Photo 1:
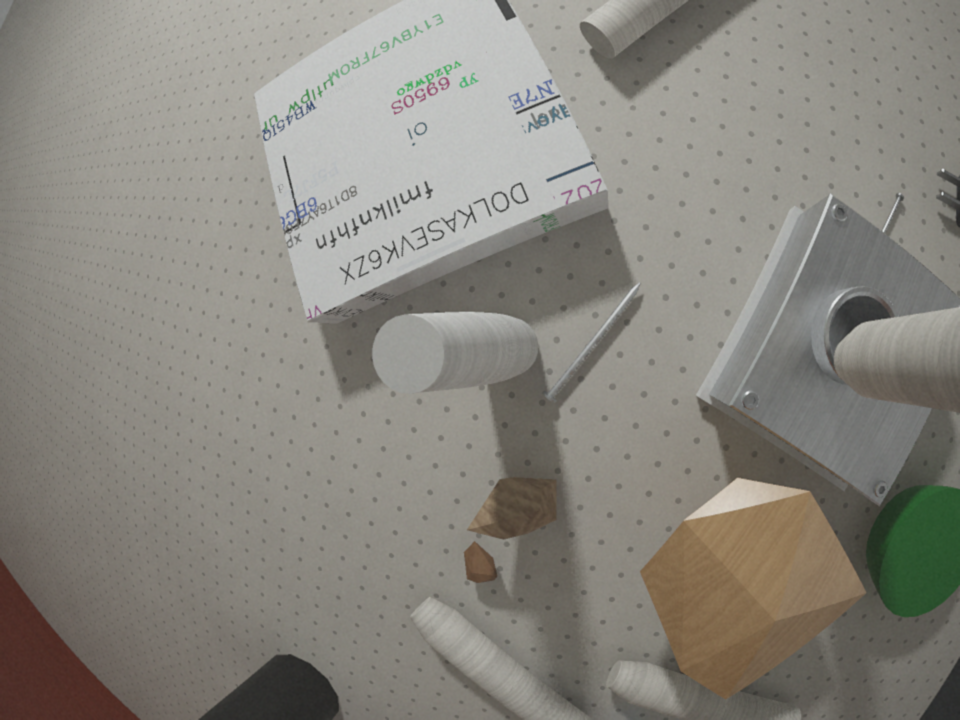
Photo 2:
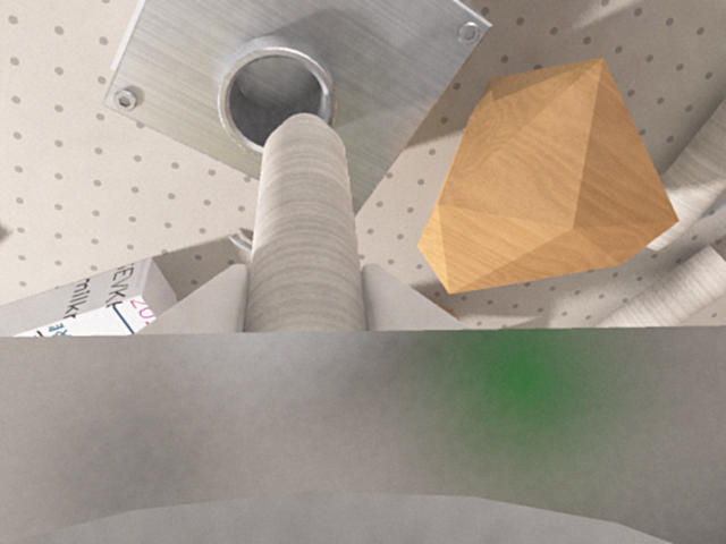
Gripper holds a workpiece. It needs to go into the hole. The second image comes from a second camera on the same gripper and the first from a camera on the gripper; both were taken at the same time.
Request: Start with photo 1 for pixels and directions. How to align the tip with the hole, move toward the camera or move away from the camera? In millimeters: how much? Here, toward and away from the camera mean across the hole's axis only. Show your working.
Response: Photo 1: tip at (852, 360), hole at (865, 336)
Photo 2: tip at (304, 137), hole at (278, 107)
Let g be the gap along the axis, d the offset away from photo 1's camera, and s the offset downward in photo 1
s ≈ 7.6 mm
In photo 1 it looks -4.6 mm out along the axis: 0.51 g + 0.86 d - 0.04 s = -4.6
In photo 2 it looks 8.4 mm out along the axis: 0.38 g - 0.93 d + 0.02 s = 8.4
Solving: g = 3.9 mm, d = -7.3 mm
Answer: Away, 7.3 mm
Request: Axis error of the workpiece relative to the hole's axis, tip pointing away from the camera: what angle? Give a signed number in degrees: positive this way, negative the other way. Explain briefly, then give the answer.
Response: If it were straight, the workpiece would be seen about 29° from end-on
It's seen about 29° from end-on
Its tail end leans 29 - 29 = 0°
Answer: 0
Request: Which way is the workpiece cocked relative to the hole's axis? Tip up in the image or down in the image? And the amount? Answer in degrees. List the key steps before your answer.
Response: Tip at (852, 360)
50 mm back along its center line: (944, 360)
If it were straight, that would be at (943, 369)
The difference has a component of 9.2 px up in the image
At about 4.41 px/mm, that's 9.2 / 4.41 = 2.1 mm
Its tail end leans asin(2.1 / 50) = 2° that way, so its tip points down in the image
Answer: Down, 2°
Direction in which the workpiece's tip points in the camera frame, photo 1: [0.27, 0.00, 0.96]
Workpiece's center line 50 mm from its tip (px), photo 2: (305, 231)
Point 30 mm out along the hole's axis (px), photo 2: (279, 154)
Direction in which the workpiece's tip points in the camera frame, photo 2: [-0.08, -0.60, 0.80]
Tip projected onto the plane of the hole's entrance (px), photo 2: (304, 132)
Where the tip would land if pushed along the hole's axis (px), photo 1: (847, 359)
